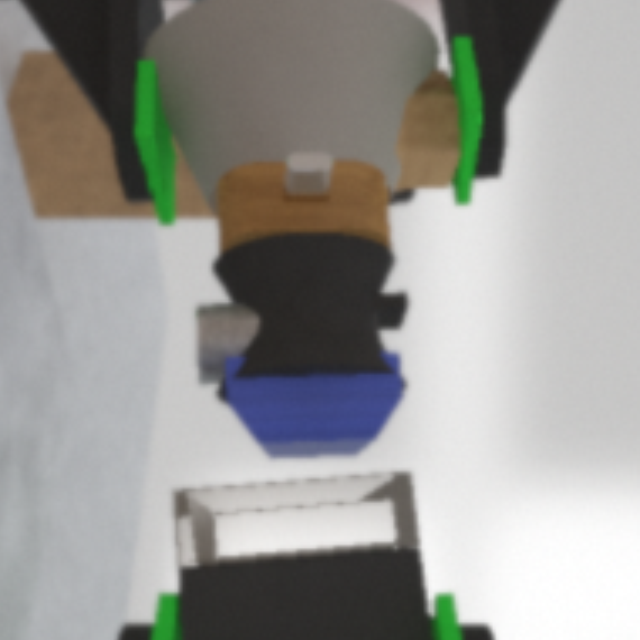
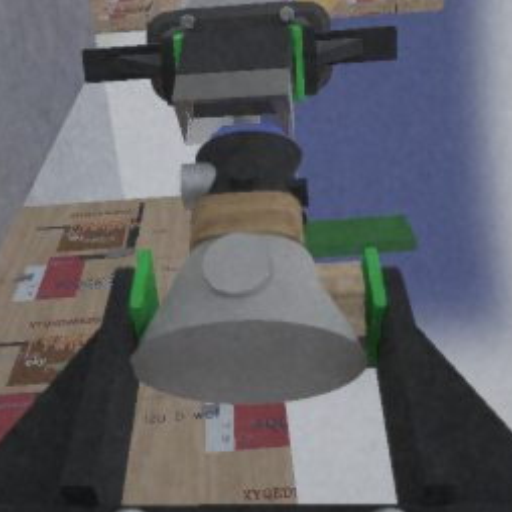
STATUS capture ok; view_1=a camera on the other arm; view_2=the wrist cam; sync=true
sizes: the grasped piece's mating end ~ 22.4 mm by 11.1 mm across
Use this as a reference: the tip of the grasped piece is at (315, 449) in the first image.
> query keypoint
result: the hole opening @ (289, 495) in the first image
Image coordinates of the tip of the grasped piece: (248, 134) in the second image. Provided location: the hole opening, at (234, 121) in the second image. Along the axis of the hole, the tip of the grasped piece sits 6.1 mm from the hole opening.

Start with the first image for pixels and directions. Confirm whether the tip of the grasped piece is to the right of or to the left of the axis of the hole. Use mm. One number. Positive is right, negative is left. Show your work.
Leading end at (315, 449), hole at (289, 495)
Gap along the axis ≈ 6.1 mm
Pushed straight in, it lands at (320, 495)
Its miss has a component of 30.9 px right
Scale that way ≈ 7.86 px/mm
Offset = 30.9 / 7.86 = 3.9 mm
=> 3.9
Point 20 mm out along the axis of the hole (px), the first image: (274, 347)
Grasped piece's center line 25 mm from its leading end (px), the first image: (304, 274)
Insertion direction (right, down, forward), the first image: [0.10, 0.95, -0.30]
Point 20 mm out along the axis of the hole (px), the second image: (229, 184)
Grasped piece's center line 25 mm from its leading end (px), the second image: (248, 218)
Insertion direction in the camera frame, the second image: [0.04, -0.77, 0.64]
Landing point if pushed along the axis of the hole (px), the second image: (249, 116)
